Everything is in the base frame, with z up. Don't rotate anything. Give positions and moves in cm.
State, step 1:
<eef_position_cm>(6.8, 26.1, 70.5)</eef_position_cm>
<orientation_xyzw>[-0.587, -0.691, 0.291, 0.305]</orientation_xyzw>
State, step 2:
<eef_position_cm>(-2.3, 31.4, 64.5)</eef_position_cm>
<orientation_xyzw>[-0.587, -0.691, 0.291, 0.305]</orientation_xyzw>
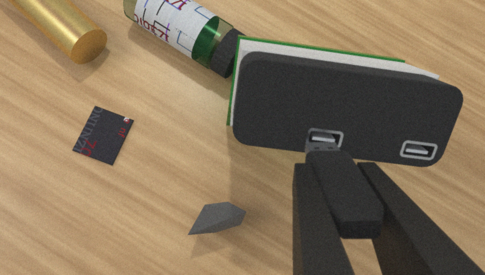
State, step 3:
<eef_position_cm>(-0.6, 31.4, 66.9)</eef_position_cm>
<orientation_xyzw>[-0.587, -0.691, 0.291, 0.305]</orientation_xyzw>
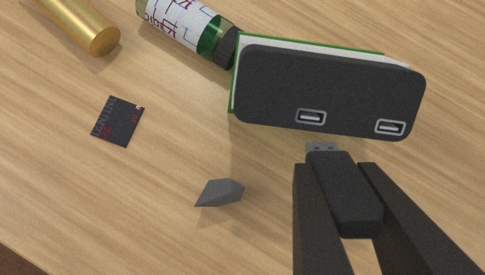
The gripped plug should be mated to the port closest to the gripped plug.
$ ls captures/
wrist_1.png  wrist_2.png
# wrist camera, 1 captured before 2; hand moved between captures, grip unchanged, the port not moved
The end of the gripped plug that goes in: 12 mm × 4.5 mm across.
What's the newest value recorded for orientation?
[-0.587, -0.691, 0.291, 0.305]

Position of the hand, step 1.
(6.8, 26.1, 70.5)
